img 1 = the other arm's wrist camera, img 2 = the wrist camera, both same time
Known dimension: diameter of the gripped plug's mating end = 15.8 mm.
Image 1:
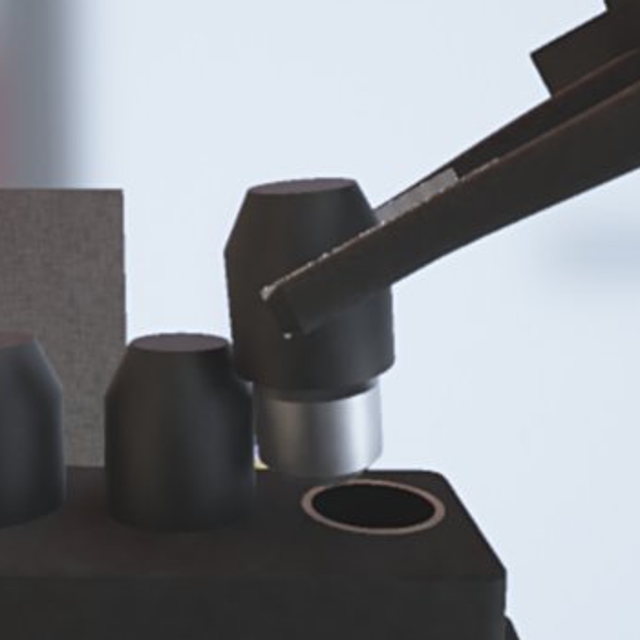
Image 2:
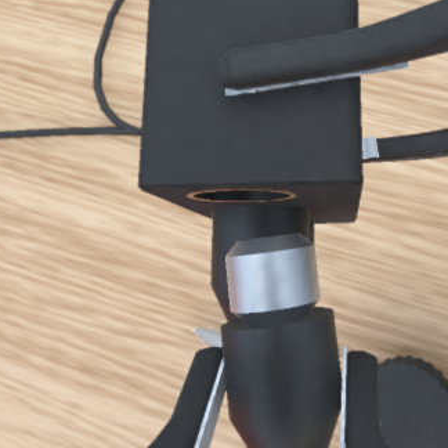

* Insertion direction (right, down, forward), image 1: [0.00, 0.99, 0.14]
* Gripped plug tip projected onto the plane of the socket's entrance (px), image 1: (320, 515)
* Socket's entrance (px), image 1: (372, 505)
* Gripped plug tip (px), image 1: (320, 466)
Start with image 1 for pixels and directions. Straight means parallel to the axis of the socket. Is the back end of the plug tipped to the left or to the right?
left
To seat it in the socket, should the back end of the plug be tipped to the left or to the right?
right
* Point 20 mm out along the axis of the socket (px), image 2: (240, 319)
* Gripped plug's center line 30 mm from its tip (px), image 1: (304, 233)
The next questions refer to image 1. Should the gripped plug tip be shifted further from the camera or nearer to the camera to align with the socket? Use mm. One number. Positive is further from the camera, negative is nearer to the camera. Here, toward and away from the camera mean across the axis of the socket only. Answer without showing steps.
4.5
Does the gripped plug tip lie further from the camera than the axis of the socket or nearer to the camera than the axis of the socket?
Nearer
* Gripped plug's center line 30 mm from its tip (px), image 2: (288, 414)
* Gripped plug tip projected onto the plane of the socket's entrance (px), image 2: (269, 200)
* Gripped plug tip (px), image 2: (268, 236)
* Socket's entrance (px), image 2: (242, 195)
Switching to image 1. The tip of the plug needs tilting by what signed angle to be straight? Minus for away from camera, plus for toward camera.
+6.8°
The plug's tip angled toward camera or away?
away
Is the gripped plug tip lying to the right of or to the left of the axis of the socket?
Left
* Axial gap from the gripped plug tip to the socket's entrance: 6.5 mm
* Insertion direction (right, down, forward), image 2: [-0.02, -0.97, 0.25]
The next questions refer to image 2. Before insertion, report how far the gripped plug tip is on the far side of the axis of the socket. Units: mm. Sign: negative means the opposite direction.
6.6
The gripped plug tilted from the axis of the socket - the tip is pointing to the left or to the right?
Left
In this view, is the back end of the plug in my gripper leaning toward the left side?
No
